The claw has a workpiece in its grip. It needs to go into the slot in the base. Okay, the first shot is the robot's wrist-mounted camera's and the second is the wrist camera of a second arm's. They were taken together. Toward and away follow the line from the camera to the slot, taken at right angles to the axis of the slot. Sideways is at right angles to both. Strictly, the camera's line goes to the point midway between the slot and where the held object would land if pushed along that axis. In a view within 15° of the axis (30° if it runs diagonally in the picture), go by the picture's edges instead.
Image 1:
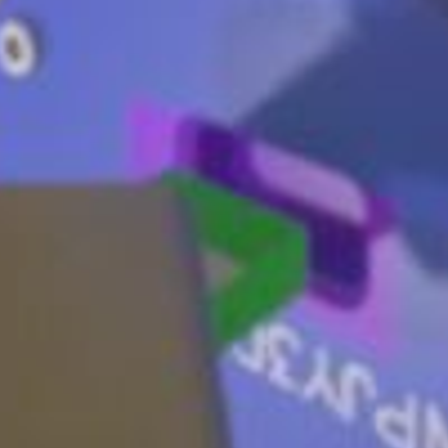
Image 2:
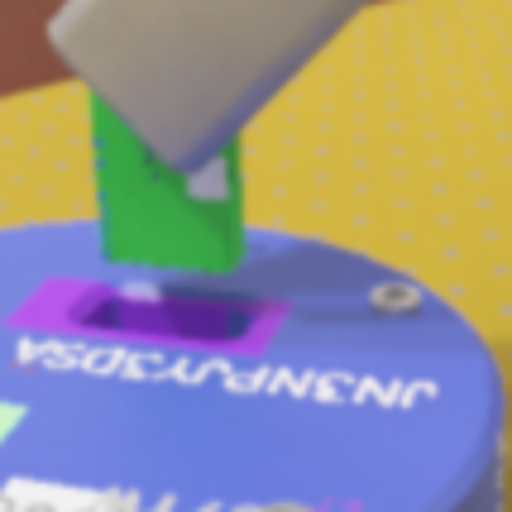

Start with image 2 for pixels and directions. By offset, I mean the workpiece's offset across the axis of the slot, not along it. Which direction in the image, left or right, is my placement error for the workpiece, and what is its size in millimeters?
Right, 1.4 mm
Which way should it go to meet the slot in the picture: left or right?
Left
